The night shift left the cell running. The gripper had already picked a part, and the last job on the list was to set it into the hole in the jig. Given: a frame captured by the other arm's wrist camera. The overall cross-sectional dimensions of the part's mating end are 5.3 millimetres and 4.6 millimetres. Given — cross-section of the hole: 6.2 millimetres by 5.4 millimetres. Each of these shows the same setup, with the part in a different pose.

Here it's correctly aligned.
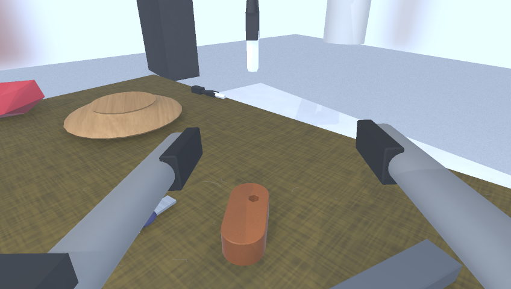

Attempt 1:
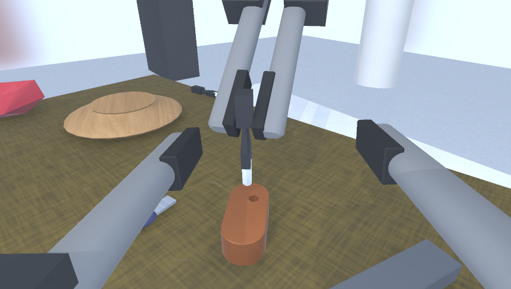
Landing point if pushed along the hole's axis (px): (247, 198)
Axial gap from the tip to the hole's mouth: 9.5 mm

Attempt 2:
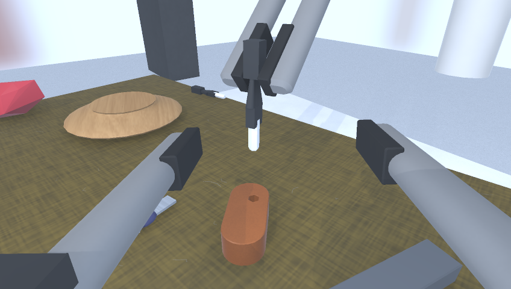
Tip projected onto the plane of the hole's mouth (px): (253, 196)
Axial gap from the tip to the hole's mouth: 29.3 mm

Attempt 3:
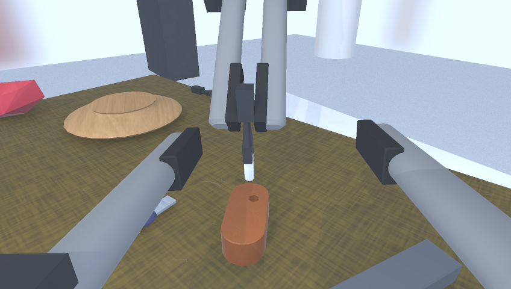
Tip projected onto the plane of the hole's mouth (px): (249, 195)
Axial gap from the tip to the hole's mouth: 10.9 mm

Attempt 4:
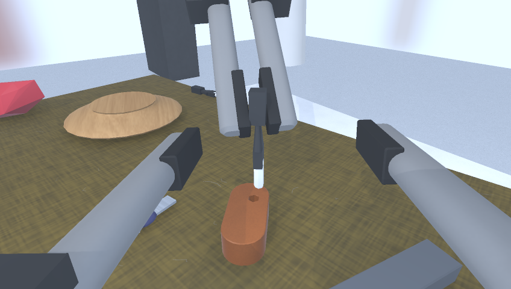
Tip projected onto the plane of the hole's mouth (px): (258, 200)
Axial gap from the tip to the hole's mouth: 8.8 mm

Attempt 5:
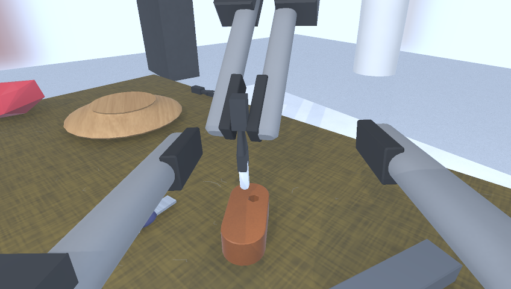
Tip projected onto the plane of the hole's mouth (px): (245, 195)
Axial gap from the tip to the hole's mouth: 5.6 mm
